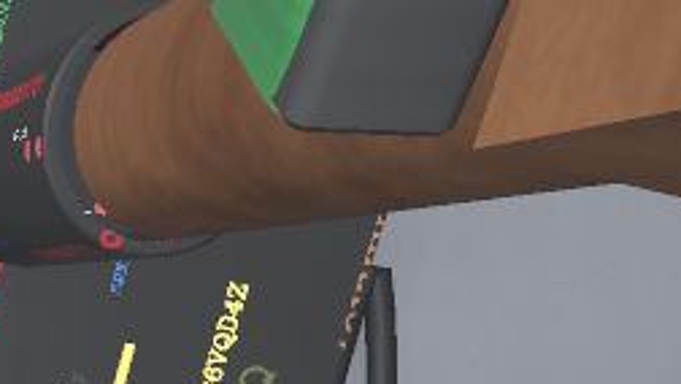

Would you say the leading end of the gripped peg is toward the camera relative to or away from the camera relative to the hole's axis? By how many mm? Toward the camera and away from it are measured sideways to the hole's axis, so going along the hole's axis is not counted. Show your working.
Tip at x=182, y=124, hole at x=164, y=128
Gap along the axis ≈ 4.3 mm
Pushed straight in, it lands at x=165, y=129
Its miss has a component of 1.3 px away from the camera
Scale that way ≈ 9.81 px/mm
Offset = 1.3 / 9.81 = 0.1 mm
Answer: away, 0.1 mm
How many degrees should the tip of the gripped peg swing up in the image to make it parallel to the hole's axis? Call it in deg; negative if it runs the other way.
+1
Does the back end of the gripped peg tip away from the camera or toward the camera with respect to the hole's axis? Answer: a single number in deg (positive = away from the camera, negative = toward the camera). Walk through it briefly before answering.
If it were straight, the gripped peg would be seen about 23° from end-on
It's seen about 20° from end-on
Its back end leans 23 - 20 = 3° toward the camera, so its tip points away from the camera
Answer: -3
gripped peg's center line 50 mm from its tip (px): x=447, y=35
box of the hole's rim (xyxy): [59, 11, 268, 241]
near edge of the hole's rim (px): x=60, y=158
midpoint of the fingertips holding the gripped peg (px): x=585, y=70
